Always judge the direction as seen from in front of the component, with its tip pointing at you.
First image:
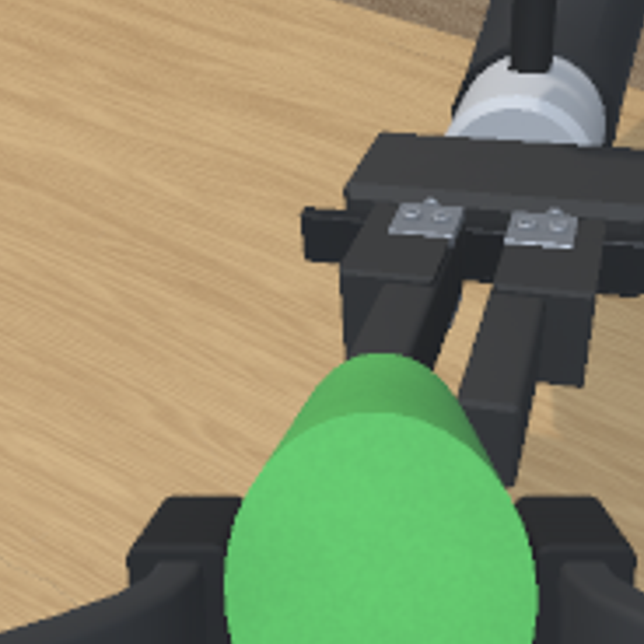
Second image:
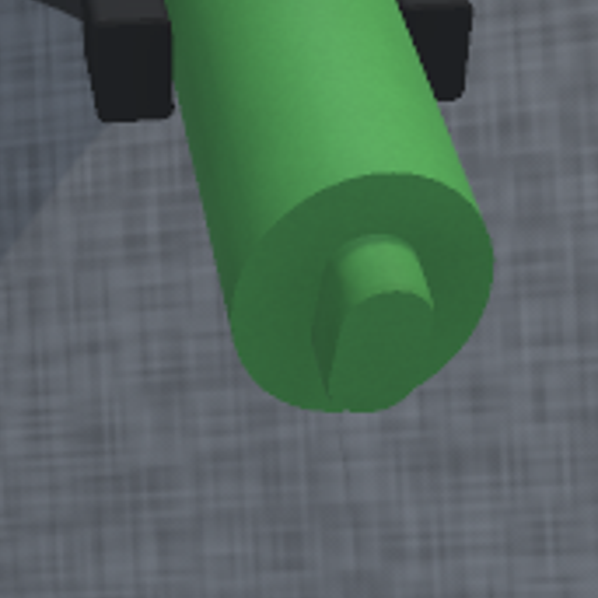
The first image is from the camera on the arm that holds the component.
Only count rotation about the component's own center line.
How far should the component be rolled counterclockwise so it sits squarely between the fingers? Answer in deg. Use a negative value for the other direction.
5.5

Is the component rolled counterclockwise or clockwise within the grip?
Clockwise
